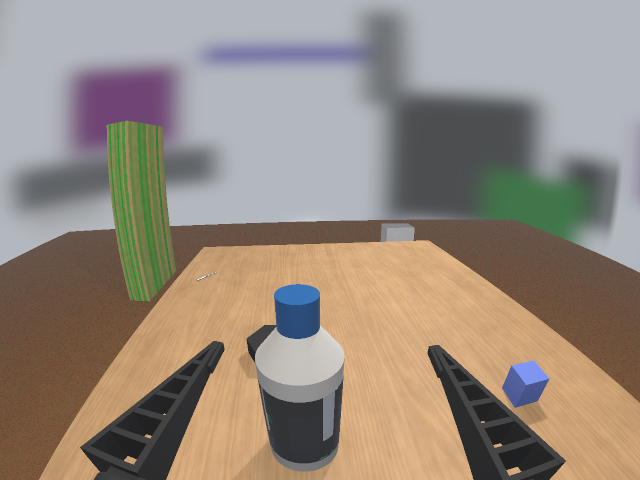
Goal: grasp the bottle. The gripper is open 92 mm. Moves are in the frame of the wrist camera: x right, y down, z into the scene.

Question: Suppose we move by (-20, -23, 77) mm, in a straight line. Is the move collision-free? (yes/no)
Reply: yes

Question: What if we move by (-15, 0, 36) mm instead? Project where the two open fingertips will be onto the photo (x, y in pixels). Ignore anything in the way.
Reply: (219, 323) and (381, 328)

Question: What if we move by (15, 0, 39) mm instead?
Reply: (271, 323) and (429, 323)
